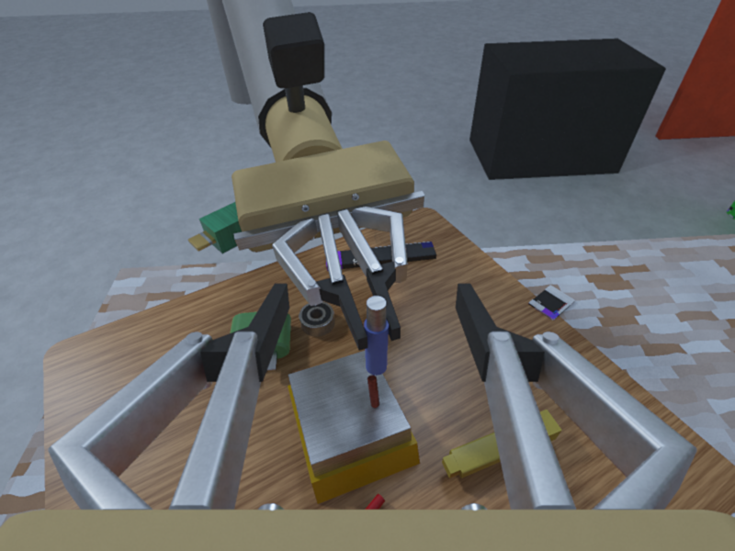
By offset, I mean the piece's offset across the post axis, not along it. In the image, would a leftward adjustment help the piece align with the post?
Yes
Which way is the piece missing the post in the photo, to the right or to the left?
It's missing it to the right.
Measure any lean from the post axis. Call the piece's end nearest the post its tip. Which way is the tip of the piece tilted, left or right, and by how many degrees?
Left, 3.9 degrees
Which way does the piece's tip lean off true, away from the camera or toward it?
Away
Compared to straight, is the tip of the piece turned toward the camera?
No
